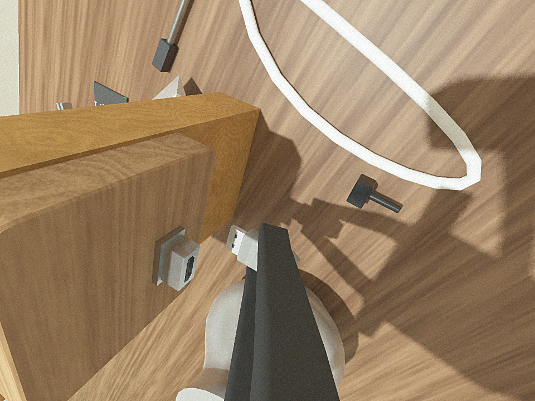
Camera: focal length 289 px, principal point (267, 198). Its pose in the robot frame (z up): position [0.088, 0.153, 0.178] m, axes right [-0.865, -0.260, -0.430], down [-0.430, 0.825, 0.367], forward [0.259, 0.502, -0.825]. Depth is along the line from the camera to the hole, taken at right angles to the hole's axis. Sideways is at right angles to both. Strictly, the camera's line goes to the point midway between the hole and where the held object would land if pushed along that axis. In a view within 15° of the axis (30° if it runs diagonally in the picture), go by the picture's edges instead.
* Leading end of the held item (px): (229, 235)
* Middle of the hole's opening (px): (189, 268)
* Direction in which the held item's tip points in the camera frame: [-0.86, -0.42, 0.29]

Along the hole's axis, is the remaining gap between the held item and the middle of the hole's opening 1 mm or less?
Yes
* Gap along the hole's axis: 0.3 mm
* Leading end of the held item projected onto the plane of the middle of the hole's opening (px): (229, 235)

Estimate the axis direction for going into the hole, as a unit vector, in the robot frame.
[1.00, 0.00, 0.00]

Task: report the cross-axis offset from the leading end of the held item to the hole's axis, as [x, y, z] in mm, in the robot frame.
[0.0, -1.3, 32.1]

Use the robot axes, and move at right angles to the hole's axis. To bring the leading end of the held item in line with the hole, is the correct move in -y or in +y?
-y

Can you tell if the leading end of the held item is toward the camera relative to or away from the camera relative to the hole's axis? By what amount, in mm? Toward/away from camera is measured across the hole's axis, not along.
Away, 23.2 mm

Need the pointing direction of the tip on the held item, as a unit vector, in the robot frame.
[1.00, 0.02, -0.02]
